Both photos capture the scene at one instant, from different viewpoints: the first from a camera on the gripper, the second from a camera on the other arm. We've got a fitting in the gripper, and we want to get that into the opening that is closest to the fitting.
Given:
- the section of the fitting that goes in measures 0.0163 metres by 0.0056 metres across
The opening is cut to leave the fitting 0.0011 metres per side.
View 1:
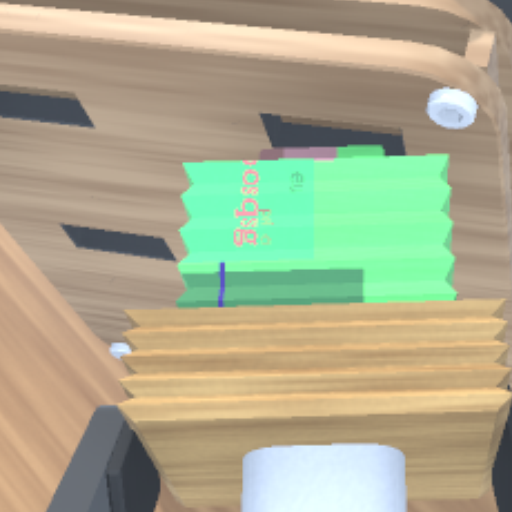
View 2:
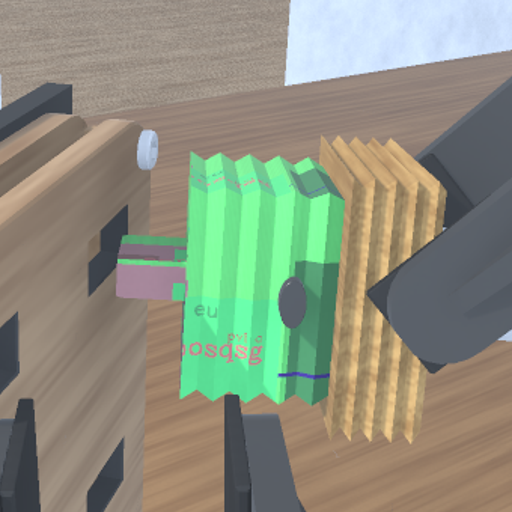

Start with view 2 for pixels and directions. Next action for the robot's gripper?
Tilt the fitting's back end 4.1 degrees down in the image and 13.6 degrees towards the camera, pivoting on its tip. Roll it 7.0 degrees counterclockwise, as seen from its back end. Move the fitting 2.1 mm up in the image. Then guide it straight in.

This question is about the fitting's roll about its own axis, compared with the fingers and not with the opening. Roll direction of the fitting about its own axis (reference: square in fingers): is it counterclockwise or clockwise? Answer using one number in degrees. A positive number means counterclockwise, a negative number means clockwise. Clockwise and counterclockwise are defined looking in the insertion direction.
+1.4

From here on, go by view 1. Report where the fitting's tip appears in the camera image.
(322, 158)

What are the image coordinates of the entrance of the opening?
(334, 139)

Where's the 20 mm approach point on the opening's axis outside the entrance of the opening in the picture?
(297, 271)

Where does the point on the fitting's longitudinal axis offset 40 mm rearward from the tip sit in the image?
(324, 444)

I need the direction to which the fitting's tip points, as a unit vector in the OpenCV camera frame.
[-0.03, -0.91, 0.41]

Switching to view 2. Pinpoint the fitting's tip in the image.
(119, 264)

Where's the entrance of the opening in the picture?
(108, 248)

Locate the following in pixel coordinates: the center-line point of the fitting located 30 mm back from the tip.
(324, 275)

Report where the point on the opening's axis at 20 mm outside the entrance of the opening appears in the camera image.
(241, 265)

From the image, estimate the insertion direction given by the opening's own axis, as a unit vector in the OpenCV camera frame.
[-0.97, -0.13, 0.21]

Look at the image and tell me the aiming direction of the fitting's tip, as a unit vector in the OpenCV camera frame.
[-1.00, -0.05, -0.02]

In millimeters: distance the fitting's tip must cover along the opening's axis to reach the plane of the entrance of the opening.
2.1 mm

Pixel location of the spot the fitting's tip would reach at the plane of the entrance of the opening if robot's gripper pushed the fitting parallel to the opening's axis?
(105, 263)

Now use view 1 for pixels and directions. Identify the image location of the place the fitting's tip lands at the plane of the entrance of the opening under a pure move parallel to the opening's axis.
(326, 145)

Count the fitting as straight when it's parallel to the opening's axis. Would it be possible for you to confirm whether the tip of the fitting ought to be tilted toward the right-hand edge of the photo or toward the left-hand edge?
It ought to be tilted toward the right-hand edge.

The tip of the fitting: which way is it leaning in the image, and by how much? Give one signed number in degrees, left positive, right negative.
13.7°

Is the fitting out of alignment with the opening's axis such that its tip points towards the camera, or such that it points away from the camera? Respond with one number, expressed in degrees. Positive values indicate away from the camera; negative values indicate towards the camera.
+3.7

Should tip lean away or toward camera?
toward

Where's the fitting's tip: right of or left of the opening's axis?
Left
